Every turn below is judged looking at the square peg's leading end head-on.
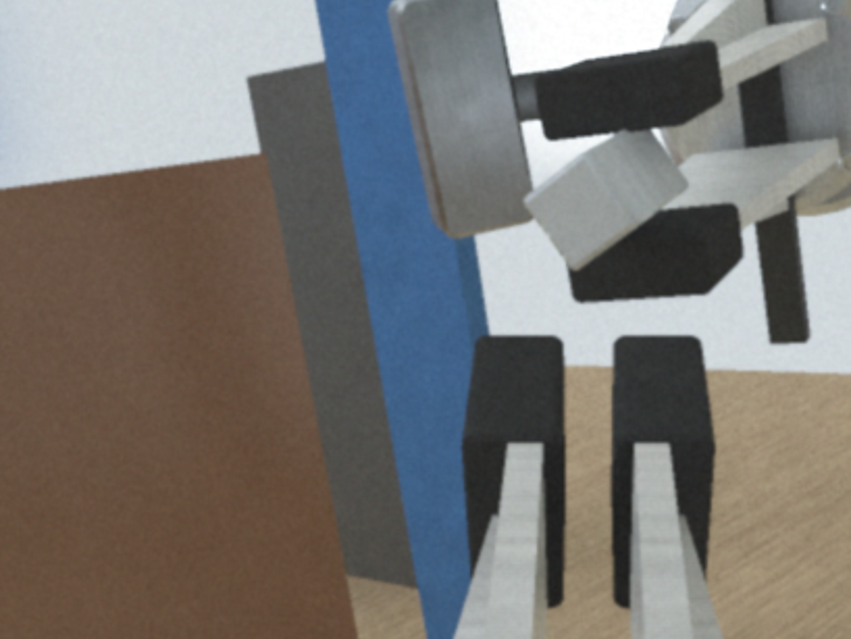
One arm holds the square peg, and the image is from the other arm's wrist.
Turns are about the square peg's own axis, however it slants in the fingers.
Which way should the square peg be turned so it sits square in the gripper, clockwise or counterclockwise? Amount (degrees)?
28° clockwise
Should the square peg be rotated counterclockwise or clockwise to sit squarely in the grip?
clockwise
